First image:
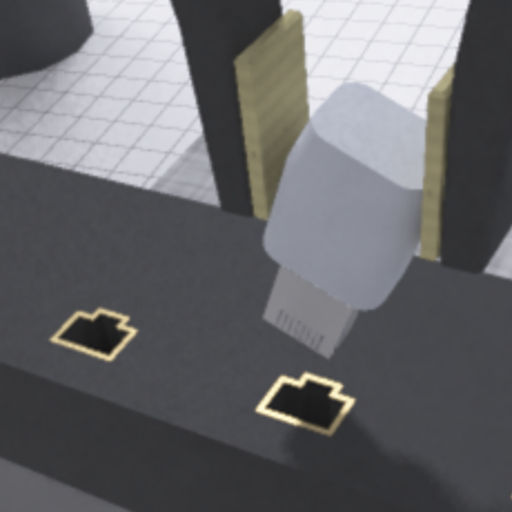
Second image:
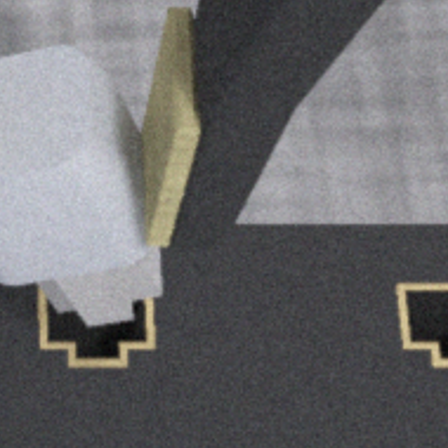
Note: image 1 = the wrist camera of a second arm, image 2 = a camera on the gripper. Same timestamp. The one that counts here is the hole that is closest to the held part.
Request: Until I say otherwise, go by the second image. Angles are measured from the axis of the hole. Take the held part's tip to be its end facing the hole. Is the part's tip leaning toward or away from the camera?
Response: It's leaning away from the camera.

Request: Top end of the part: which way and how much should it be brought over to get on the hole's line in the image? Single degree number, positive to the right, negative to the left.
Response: 21°

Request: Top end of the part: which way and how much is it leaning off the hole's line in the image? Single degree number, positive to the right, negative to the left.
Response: -21°

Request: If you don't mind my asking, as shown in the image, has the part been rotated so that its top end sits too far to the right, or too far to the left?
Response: Its top end sits 21° too far to the left.

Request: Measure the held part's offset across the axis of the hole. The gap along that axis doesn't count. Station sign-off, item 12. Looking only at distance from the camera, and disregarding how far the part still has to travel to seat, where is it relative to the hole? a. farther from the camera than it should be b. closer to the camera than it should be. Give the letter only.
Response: b
